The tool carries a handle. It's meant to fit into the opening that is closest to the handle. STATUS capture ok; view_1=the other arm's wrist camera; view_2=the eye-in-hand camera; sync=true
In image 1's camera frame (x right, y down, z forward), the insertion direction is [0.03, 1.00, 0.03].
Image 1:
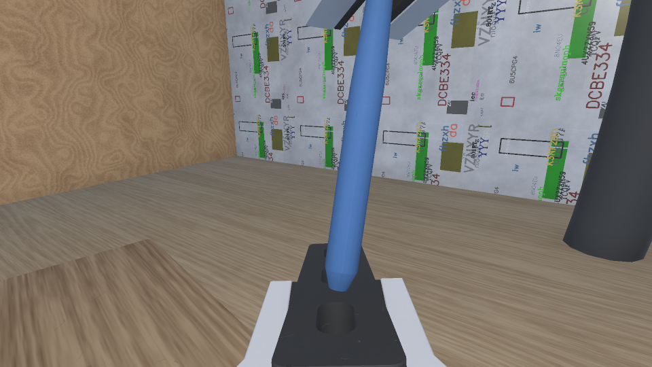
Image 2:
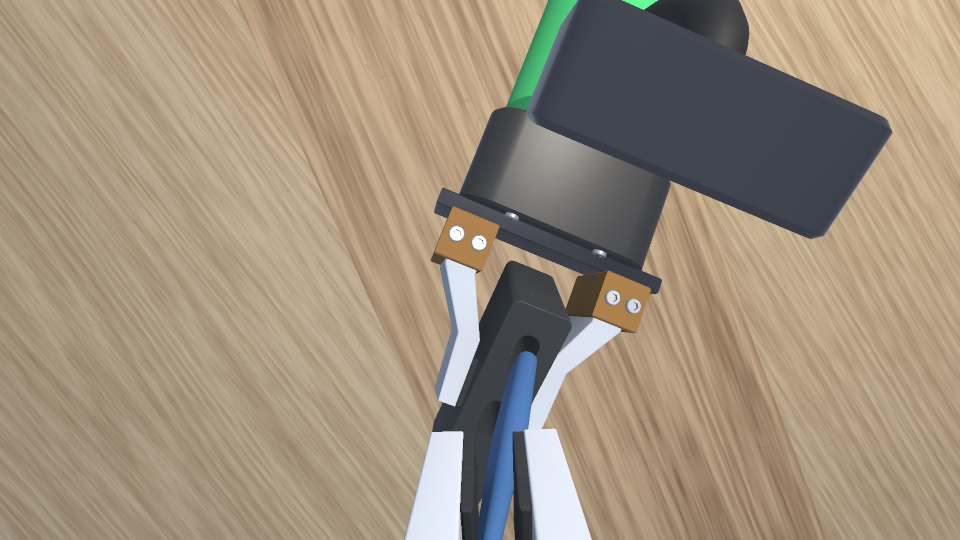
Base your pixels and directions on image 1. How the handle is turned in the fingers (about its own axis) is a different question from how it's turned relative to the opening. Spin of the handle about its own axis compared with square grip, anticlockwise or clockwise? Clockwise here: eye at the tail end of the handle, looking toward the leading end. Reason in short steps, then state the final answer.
Across its leading end, its midline runs from [328, 282] to [347, 285]
Square in the fingers, that would run from [329, 284] to [346, 284]
So it's rolled about 25° clockwise
Final answer: Clockwise

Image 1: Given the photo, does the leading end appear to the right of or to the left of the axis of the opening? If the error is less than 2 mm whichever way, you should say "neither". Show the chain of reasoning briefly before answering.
Leading end at [338, 284], opening at [335, 316]
Gap along the axis ≈ 6.2 mm
Pushed straight in, it lands at [339, 316]
Its miss has a component of 3.1 px to the right
Scale that way ≈ 5.23 px/mm
Offset = 3.1 / 5.23 = 0.6 mm
Final answer: neither

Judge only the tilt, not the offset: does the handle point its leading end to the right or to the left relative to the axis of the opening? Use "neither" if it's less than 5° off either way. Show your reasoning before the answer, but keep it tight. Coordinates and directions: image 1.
Leading end at [338, 284]
50 mm back along its center line: [375, 20]
If it were straight, that would be at [329, 17]
The difference has a component of 46.1 px to the right
At about 5.39 px/mm, that's 46.1 / 5.39 = 8.6 mm
Its tail end leans asin(8.6 / 50) = 10° that way, so its leading end points to the left
Final answer: Left

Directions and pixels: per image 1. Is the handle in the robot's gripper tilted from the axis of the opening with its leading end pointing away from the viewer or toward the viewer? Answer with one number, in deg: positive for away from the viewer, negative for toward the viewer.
0

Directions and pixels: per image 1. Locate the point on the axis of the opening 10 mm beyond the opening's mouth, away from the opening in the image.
[334, 264]

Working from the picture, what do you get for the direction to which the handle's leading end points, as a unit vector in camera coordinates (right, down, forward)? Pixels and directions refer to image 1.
[-0.14, 0.99, 0.03]

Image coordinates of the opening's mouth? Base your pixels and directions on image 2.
[523, 355]

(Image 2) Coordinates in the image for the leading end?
[523, 364]

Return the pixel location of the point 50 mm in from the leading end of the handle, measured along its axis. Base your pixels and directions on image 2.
[502, 472]

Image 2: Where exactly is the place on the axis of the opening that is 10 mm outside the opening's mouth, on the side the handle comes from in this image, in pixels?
[526, 371]

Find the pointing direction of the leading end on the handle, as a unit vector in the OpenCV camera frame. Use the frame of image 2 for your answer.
[0.17, -0.25, 0.95]

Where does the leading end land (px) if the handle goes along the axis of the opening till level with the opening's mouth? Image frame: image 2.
[521, 354]
